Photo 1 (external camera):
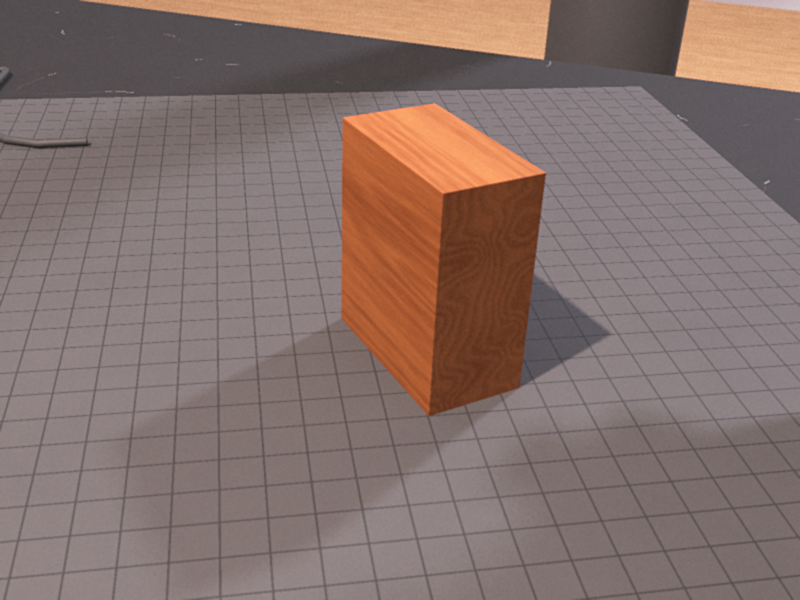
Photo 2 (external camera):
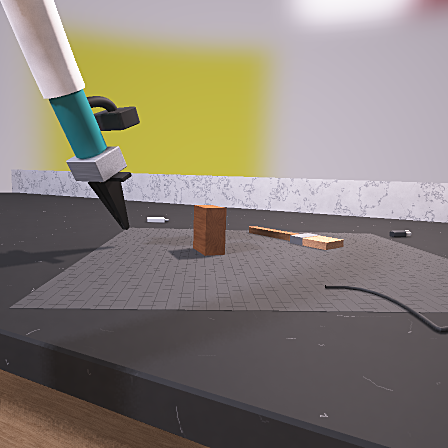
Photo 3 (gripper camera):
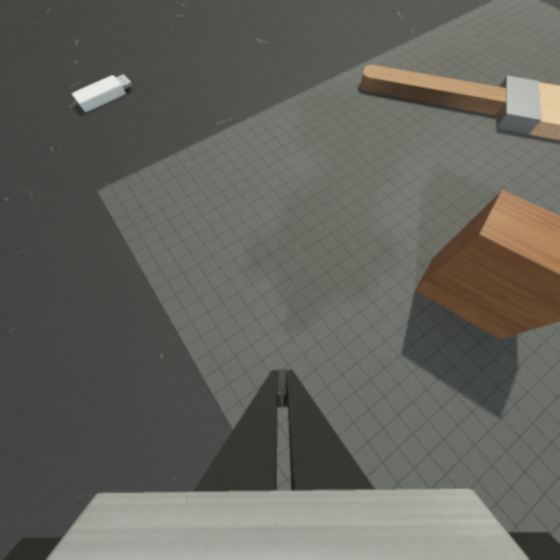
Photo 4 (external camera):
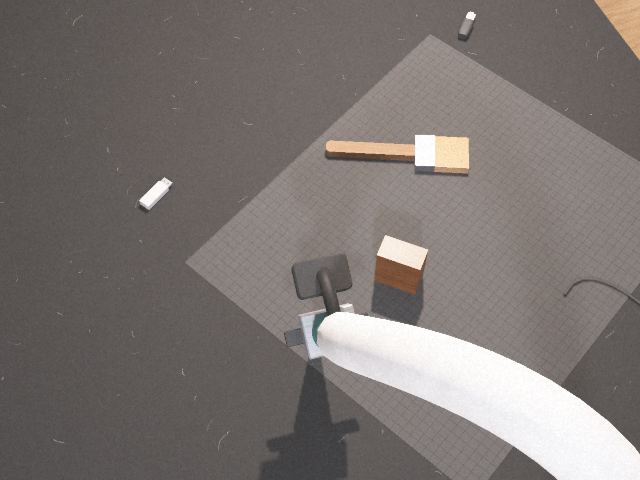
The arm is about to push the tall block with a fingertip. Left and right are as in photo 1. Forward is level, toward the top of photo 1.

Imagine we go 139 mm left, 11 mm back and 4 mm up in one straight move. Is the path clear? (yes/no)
no
